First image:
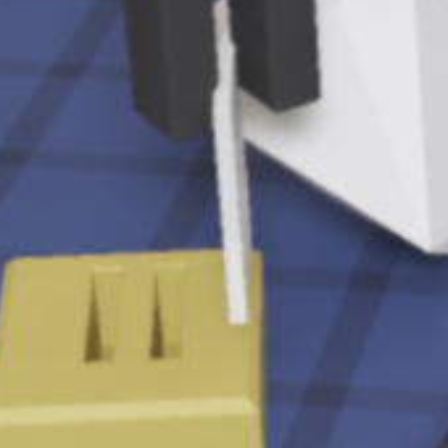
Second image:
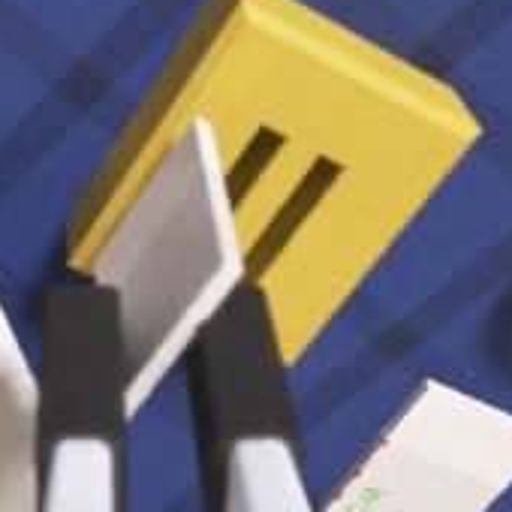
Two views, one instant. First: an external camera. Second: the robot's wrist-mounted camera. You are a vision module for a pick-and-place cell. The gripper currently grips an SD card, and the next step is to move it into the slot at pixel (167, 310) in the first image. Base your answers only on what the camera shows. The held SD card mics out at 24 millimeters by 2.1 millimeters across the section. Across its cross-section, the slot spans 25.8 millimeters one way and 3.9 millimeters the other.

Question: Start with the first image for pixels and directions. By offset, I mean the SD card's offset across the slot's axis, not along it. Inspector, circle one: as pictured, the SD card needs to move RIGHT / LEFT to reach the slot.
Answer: Left
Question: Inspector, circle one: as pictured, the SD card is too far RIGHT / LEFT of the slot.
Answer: Right
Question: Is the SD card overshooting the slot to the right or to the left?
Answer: right
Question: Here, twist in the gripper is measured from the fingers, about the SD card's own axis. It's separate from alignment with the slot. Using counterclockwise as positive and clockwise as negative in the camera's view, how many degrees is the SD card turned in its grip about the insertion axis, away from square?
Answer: -30.3°
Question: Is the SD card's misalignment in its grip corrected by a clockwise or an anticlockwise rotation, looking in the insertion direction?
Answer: Anticlockwise
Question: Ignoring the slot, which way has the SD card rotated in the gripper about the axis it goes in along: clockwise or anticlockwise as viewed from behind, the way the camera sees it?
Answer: clockwise
